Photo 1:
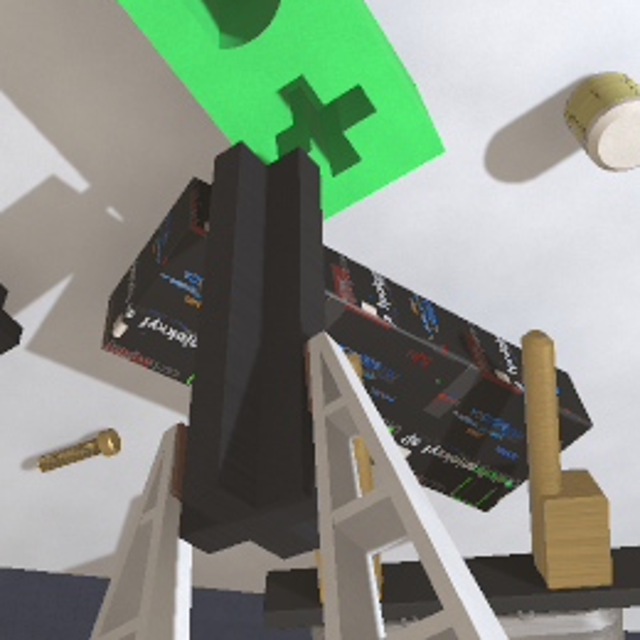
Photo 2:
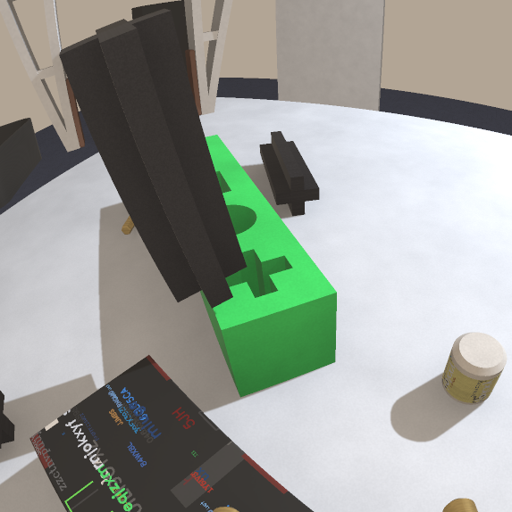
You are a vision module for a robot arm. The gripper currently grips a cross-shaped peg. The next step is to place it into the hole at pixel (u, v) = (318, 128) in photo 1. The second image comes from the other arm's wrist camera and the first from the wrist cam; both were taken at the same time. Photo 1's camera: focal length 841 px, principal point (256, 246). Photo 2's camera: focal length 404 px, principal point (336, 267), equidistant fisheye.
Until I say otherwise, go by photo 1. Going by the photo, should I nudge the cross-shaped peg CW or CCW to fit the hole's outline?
Nudge it 5° CW.
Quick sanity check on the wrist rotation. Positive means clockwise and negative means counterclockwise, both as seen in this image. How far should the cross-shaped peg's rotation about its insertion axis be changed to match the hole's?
5°
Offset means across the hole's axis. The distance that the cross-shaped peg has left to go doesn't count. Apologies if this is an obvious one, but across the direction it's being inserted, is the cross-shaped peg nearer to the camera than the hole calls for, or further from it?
further
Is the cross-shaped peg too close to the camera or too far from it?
Too far
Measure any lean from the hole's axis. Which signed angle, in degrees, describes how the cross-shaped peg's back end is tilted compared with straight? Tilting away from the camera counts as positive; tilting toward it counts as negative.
+9°
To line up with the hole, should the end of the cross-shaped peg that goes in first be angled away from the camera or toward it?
away
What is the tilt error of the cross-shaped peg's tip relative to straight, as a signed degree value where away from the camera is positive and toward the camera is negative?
-9°
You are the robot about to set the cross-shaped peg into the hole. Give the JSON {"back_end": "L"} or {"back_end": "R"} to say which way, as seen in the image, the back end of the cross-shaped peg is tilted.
{"back_end": "L"}
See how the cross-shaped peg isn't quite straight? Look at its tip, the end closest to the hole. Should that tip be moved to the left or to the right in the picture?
Left
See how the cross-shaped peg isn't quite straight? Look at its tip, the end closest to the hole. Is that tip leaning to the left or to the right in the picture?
Right
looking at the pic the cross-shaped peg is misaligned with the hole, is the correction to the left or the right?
to the right
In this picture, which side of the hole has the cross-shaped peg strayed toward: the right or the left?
It has strayed toward the left.
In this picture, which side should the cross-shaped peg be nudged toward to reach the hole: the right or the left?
It should be nudged toward the right.
